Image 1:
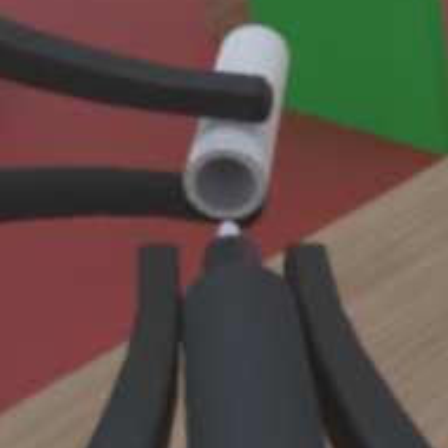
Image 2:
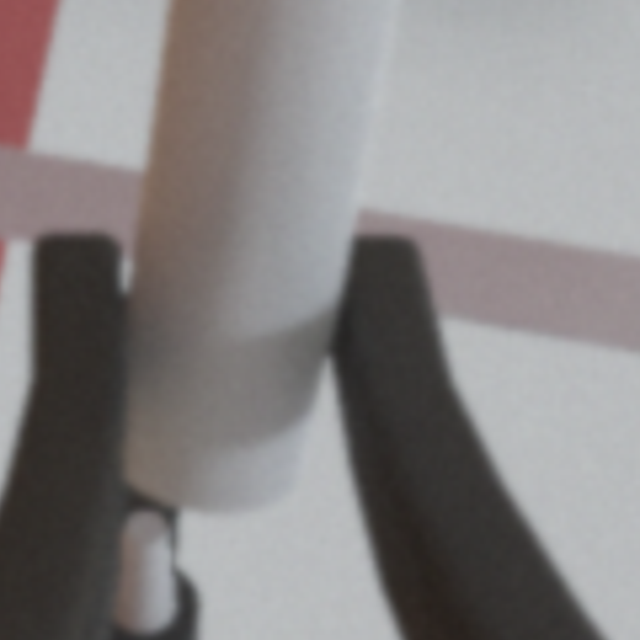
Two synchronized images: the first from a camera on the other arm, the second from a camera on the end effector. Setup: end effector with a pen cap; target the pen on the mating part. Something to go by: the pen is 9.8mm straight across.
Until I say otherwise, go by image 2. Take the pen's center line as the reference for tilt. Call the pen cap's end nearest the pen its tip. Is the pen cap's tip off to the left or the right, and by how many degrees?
The left, 3.8°

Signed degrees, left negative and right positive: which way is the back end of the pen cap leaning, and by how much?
+3.8°

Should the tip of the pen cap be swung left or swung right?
It should be swung right.

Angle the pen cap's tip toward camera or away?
away

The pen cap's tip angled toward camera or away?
toward

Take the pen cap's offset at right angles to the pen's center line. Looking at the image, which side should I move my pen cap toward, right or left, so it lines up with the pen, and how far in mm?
Left, 3.7 mm

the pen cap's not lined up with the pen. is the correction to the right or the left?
to the left
